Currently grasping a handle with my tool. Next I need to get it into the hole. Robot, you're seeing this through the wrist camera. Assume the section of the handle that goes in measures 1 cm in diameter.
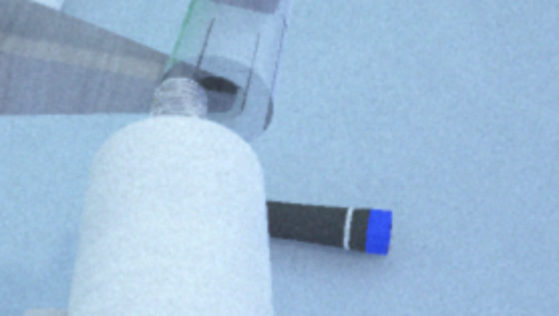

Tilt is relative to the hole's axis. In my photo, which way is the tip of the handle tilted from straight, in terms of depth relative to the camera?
Away from the camera
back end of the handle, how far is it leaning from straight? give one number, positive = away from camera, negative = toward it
-5°
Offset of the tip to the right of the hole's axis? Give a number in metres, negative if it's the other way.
-0.0064
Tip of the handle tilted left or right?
Left
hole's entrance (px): (215, 103)
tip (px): (179, 98)
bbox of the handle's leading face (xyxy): [153, 77, 206, 119]
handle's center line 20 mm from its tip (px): (176, 172)
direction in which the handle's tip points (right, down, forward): [0.03, -0.70, 0.71]
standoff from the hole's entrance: 0.0010 m
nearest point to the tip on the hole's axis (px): (214, 106)
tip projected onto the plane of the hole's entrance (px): (180, 95)
